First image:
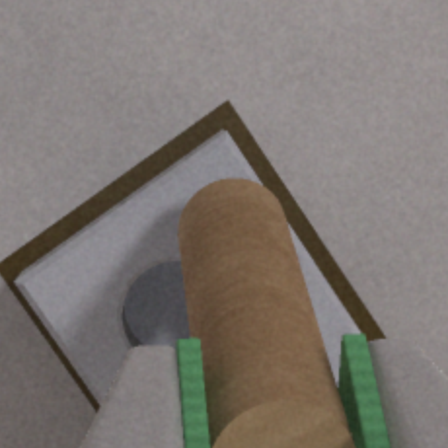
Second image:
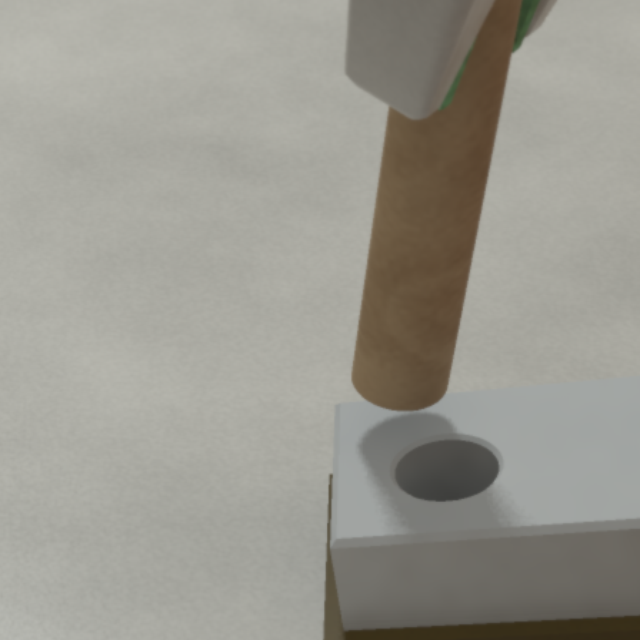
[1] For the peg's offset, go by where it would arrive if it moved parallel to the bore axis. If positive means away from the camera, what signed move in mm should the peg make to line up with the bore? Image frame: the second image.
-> -10 mm
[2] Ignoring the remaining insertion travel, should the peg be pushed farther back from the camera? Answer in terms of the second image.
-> No.
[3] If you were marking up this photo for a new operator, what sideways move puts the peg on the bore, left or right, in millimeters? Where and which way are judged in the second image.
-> Right, 4 mm
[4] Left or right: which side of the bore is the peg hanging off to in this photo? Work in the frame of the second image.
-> left
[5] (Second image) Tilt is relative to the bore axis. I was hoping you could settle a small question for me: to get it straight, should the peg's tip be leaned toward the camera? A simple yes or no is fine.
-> Yes
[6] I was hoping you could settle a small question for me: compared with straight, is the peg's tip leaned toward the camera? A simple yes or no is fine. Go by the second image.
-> No
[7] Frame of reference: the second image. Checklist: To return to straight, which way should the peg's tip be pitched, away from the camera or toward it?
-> The tip should be pitched 7° toward the camera.
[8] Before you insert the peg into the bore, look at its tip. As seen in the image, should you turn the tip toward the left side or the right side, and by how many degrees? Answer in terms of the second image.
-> The right side, 12 degrees
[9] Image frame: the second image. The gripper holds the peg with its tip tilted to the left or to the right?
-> The tip is tilted to the left.
